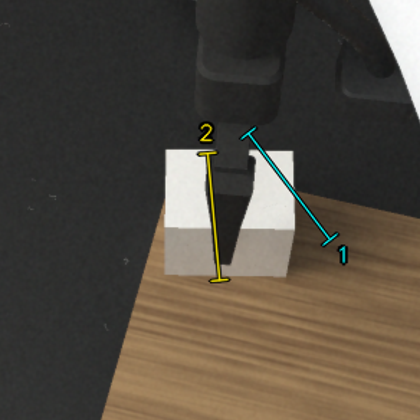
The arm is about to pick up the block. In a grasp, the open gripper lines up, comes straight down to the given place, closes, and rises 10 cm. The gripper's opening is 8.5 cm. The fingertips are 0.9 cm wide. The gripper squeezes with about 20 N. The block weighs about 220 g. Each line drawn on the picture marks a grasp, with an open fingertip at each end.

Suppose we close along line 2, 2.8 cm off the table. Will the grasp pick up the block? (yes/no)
yes
